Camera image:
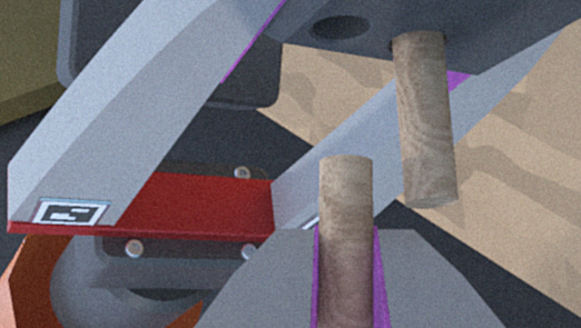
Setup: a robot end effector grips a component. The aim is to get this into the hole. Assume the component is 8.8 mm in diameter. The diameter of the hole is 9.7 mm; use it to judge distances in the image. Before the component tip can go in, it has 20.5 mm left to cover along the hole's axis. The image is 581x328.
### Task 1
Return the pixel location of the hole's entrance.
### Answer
(341, 29)
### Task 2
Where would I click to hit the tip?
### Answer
(346, 162)
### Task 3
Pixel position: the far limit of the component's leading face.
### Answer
(346, 169)
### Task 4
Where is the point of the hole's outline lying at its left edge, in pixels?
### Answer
(311, 31)
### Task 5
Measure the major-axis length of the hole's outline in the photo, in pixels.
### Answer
59 px
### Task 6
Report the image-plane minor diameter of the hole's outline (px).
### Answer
25 px
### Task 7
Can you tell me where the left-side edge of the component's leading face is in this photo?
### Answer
(319, 162)
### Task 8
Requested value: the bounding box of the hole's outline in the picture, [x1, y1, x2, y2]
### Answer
[311, 16, 370, 42]
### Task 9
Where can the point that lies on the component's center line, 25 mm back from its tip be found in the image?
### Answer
(345, 314)
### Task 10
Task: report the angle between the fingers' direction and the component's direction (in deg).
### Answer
56°
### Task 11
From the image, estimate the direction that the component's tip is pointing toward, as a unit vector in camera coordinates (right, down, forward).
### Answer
[0.01, -0.98, 0.21]
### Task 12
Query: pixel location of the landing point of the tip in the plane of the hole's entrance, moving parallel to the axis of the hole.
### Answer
(338, 45)
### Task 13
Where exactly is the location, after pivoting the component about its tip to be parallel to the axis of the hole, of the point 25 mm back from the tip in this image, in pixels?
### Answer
(355, 313)
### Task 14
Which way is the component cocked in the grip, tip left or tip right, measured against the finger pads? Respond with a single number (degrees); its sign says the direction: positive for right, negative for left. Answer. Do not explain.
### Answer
0
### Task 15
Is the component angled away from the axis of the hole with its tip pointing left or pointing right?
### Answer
Right
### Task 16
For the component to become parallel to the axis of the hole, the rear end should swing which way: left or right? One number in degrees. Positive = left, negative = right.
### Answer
-4
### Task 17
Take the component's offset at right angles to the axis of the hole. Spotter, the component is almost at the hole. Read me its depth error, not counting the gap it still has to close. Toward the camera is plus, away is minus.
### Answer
-6.3 mm
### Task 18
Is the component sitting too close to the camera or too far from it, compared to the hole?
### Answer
Too far
